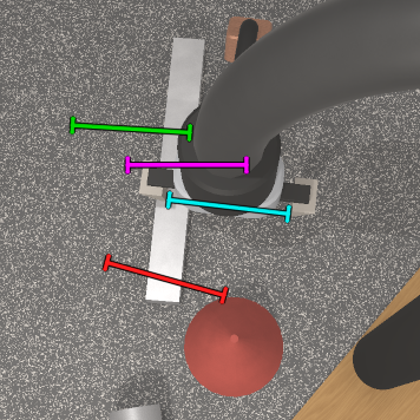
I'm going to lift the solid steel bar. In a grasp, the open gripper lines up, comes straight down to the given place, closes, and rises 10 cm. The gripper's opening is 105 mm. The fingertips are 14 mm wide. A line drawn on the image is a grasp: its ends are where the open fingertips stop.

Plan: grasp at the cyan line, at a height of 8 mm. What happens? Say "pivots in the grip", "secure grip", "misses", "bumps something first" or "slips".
bumps something first
